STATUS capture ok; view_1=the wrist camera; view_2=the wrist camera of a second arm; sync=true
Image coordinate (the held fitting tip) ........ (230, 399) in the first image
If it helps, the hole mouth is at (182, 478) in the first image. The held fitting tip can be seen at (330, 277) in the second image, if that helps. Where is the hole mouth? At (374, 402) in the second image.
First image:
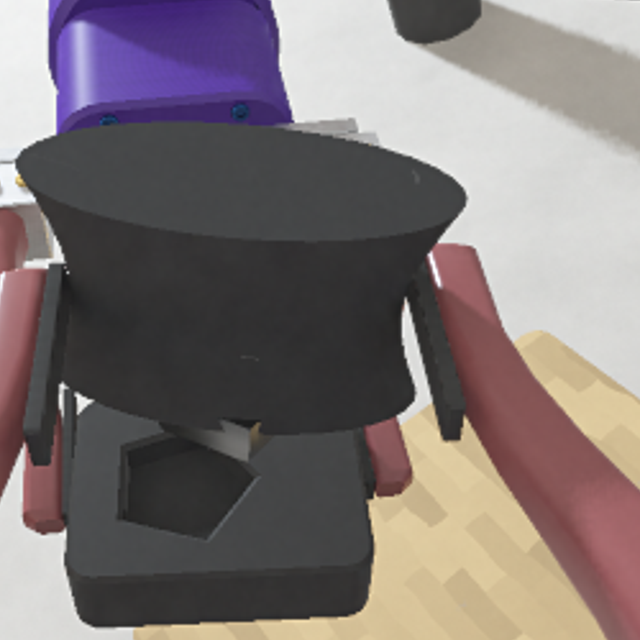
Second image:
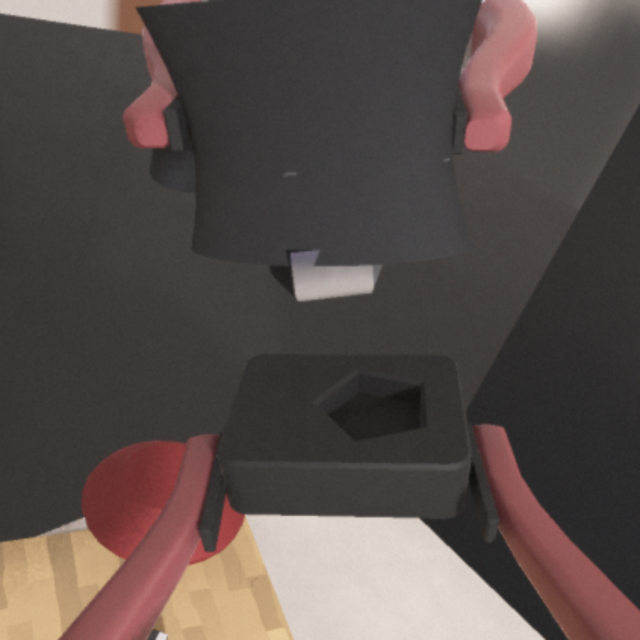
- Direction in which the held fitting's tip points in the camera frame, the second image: [0.07, 0.79, 0.61]
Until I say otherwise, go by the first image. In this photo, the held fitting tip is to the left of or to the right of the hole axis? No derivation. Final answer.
Right
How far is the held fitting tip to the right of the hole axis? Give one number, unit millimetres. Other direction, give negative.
9.2
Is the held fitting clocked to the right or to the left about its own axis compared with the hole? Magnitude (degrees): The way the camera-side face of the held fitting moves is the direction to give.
8° left
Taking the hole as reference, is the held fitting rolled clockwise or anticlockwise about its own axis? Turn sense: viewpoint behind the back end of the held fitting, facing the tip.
Clockwise
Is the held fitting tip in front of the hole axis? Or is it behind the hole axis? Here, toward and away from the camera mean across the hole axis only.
In front
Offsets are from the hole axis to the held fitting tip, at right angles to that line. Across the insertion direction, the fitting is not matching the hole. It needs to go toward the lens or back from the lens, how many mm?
Back from the lens, 6.0 mm.
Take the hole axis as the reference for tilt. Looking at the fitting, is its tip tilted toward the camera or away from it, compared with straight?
away
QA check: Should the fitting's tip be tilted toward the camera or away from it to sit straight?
The tip should be tilted 4° toward the camera.
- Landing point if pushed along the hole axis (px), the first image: (234, 502)
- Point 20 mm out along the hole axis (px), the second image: (374, 326)
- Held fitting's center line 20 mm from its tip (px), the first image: (233, 318)
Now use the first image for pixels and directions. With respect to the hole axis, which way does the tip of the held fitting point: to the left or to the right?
Left
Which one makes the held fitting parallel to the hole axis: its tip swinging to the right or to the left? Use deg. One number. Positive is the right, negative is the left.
3
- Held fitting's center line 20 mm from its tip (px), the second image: (320, 175)
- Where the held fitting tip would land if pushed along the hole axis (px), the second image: (335, 387)
